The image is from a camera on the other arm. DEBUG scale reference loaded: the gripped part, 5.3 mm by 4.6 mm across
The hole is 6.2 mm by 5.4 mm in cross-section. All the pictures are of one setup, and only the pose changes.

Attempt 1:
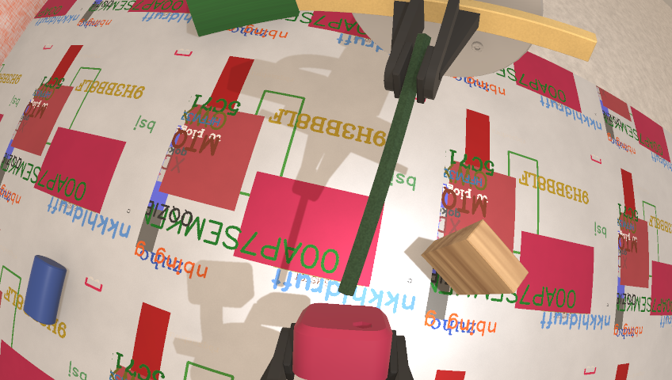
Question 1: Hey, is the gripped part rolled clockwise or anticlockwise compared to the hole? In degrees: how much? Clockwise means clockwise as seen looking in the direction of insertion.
1° clockwise
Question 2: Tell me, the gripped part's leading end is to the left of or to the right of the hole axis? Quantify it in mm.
5.5 mm left
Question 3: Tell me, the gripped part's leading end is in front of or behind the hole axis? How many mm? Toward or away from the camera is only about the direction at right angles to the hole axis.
0.8 mm behind
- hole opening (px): [362, 324]
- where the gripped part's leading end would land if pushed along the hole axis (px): [343, 322]
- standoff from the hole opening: 9.0 mm

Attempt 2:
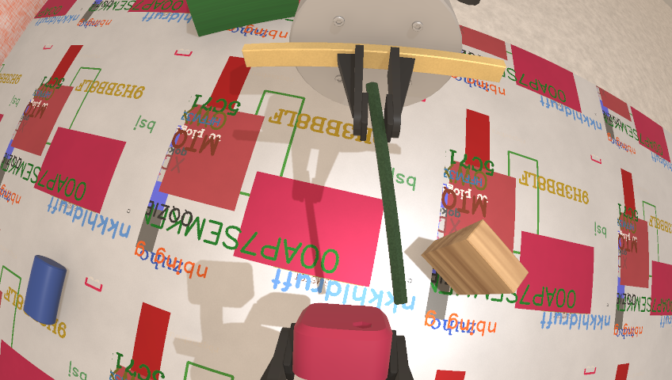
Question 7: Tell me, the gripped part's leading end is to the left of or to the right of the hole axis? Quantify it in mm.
11.5 mm right
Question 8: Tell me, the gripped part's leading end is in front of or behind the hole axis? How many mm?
24.8 mm behind
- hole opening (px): [362, 324]
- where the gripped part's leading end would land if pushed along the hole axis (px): [400, 305]
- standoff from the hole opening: 0.8 mm

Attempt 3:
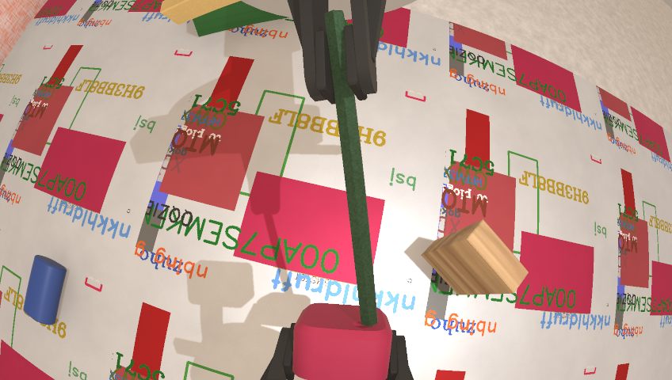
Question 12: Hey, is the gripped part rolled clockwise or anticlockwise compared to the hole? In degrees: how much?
4° clockwise
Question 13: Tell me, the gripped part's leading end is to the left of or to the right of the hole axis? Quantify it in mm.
1.9 mm right
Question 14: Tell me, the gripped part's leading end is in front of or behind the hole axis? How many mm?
0.6 mm behind
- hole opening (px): [362, 324]
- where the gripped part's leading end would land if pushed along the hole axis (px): [369, 324]
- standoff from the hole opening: 0.8 mm

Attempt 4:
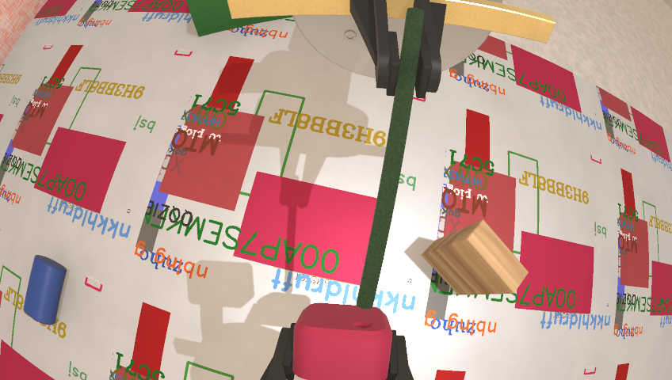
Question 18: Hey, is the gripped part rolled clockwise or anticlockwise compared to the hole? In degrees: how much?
0°
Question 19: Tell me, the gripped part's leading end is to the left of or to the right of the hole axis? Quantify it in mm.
0.0 mm
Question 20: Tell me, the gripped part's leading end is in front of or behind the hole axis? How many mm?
1.2 mm behind
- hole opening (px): [362, 324]
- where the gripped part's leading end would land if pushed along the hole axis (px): [362, 323]
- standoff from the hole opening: 5.6 mm
